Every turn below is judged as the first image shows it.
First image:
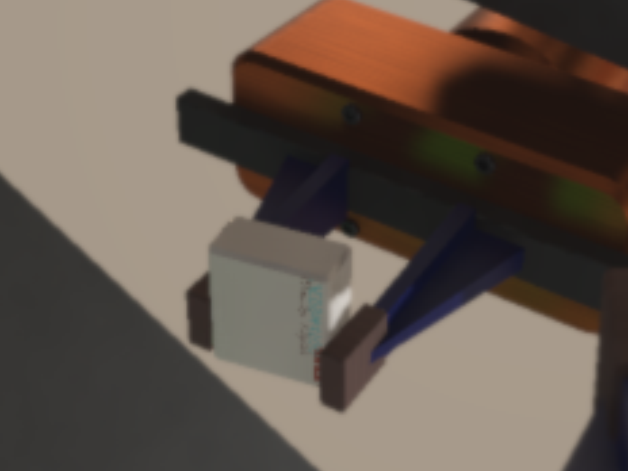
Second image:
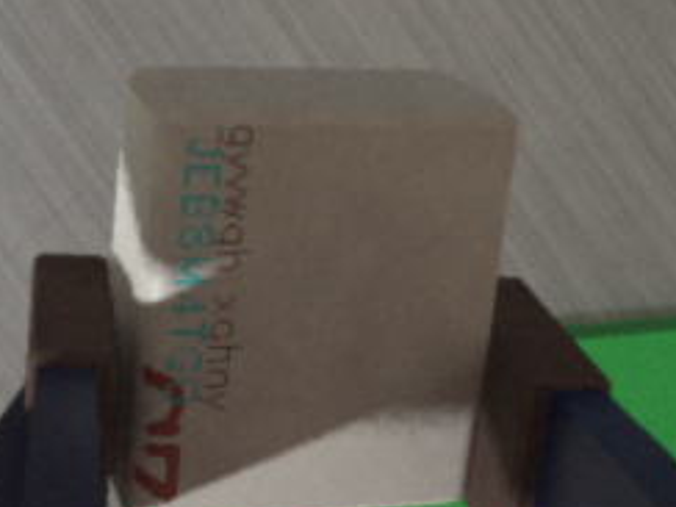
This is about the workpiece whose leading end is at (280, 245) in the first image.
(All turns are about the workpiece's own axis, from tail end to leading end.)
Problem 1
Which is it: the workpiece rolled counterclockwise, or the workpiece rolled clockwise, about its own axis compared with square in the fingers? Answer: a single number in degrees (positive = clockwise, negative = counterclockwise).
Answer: -10
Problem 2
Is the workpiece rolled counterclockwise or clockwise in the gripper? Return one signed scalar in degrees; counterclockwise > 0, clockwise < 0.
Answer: +10
